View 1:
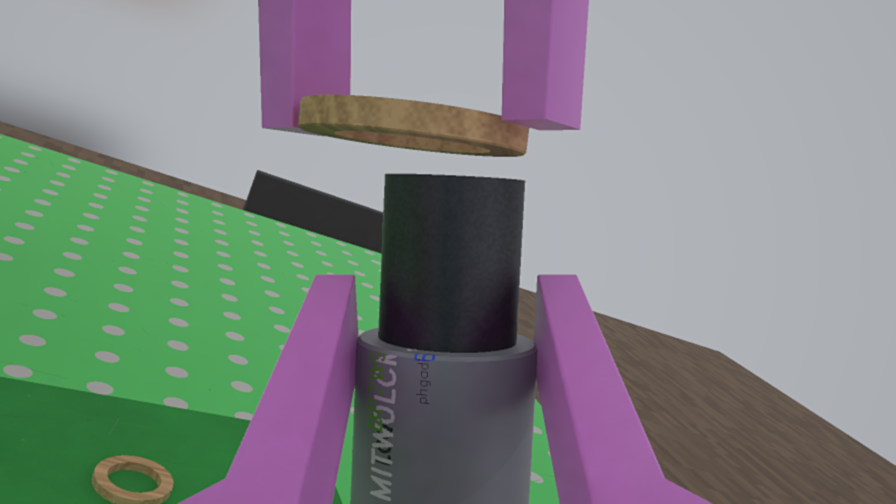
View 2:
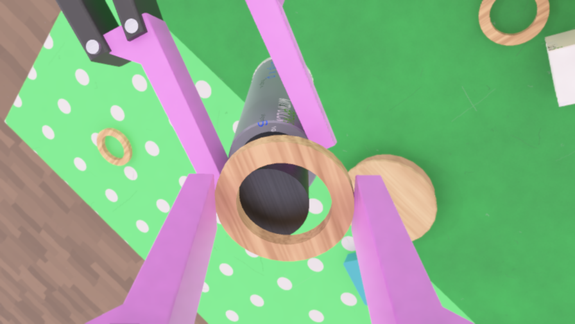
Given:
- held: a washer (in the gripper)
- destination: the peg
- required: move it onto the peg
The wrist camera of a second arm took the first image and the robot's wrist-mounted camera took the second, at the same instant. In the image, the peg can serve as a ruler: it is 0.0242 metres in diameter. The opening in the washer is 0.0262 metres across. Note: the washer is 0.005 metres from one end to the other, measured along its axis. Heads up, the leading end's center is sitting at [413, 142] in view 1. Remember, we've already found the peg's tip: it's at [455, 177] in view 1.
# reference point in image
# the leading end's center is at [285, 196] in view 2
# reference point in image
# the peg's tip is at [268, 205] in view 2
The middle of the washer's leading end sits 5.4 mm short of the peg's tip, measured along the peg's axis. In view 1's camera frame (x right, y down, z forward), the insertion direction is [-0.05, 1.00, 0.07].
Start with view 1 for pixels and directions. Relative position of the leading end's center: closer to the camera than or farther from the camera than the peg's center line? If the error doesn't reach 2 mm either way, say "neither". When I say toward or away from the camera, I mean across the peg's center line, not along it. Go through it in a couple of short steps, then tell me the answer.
View 1: leading end at [413, 142], peg at [455, 177]
View 2: leading end at [285, 196], peg at [268, 205]
Let g be the gap along the axis, d the offset away from view 1's camera, and s the offset to the right in view 1
s ≈ -7.4 mm
In view 1 it looks 5.5 mm out along the axis: 1.0 g - 0.03 d = 5.5
In view 2 it looks -3.0 mm out along the axis: 0.52 g + 0.71 d + 0.48 s = -3.0
Solving: g = 5.4 mm, d = -3.2 mm
Answer: closer
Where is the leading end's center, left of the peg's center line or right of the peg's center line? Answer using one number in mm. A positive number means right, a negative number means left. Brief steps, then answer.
Leading end at [413, 142], peg at [455, 177]
Gap along the axis ≈ 5.4 mm
Pushed straight on, it lands at [411, 174]
Its miss has a component of 43.5 px left
Scale that way ≈ 5.86 px/mm
Offset = 43.5 / 5.86 = 7.4 mm
Answer: -7.4
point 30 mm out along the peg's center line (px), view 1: [463, 0]
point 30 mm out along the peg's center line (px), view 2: [260, 270]
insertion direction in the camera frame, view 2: [0.03, -0.43, 0.90]
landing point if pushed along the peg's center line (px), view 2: [285, 187]
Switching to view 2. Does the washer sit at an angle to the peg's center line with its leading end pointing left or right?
right
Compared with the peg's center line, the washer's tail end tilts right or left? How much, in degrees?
left, 3°
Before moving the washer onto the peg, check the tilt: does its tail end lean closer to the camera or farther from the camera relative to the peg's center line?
farther
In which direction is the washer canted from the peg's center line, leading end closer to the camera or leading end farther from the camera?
closer
